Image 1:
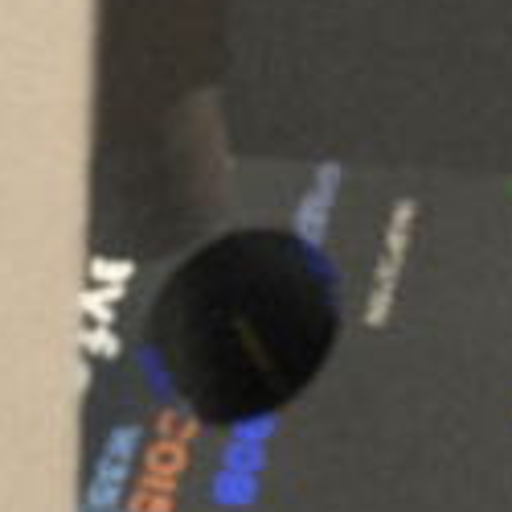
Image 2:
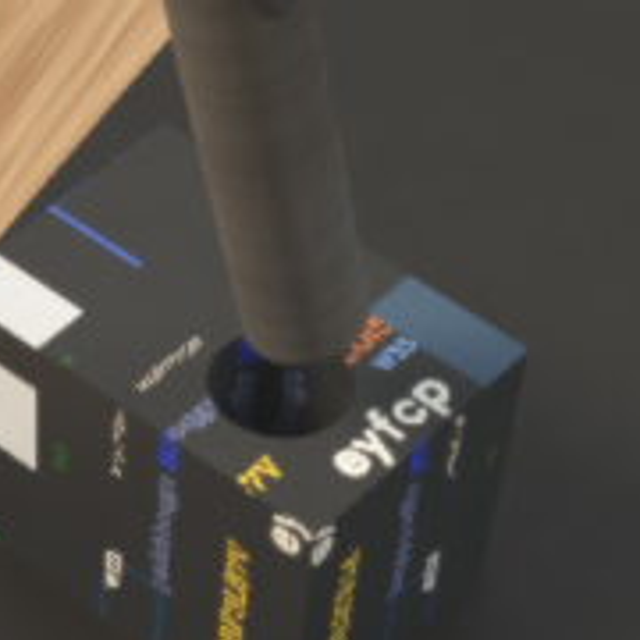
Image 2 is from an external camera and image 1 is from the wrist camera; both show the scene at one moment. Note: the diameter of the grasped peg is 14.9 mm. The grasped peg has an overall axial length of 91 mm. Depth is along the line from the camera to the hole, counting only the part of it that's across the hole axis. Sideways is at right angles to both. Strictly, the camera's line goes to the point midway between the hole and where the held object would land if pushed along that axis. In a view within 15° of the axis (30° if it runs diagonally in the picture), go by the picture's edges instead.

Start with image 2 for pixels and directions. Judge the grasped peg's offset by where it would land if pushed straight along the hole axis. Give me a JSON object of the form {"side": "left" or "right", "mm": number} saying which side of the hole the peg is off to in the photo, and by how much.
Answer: {"side": "right", "mm": 2.5}
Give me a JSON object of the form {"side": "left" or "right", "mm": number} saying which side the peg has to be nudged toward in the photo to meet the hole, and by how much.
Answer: {"side": "left", "mm": 2.5}
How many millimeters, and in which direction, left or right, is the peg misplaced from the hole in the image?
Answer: 2.5 mm, right
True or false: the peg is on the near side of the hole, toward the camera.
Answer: True
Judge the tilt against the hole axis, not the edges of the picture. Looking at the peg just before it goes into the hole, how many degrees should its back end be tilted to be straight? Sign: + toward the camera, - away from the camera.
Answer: -4°
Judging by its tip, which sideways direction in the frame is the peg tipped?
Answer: Right
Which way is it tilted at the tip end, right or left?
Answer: right
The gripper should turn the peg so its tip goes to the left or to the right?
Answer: So the tip goes to the left.
